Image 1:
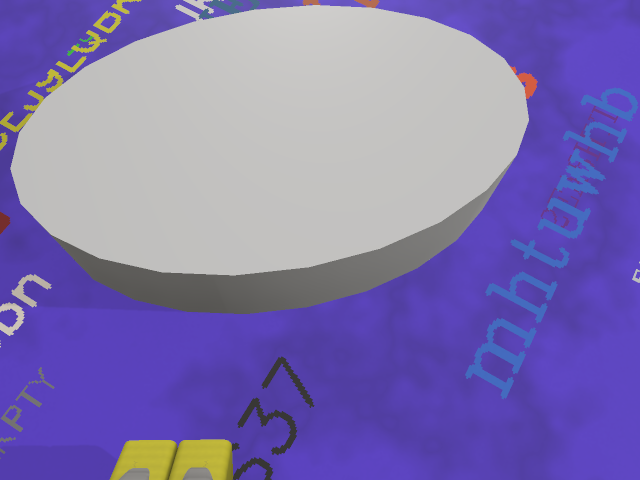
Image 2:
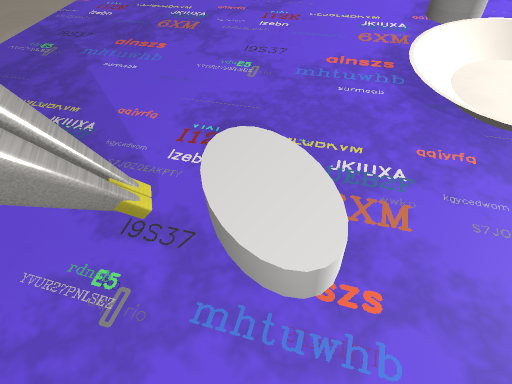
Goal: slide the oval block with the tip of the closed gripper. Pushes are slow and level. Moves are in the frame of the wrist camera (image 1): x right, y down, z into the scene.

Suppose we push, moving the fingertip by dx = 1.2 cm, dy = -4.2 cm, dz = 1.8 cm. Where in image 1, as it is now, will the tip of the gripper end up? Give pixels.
(256, 229)

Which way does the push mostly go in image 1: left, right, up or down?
up

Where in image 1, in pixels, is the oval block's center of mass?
(280, 158)

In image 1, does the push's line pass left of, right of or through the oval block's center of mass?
Through it

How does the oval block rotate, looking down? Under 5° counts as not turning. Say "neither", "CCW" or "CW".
neither

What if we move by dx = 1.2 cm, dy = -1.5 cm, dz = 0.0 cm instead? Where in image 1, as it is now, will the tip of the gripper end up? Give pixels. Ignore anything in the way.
(247, 375)

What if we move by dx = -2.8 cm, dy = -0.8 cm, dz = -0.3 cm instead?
(13, 421)

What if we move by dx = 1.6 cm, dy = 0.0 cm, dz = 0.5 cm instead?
(273, 449)

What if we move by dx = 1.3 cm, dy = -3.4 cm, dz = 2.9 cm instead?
(267, 266)
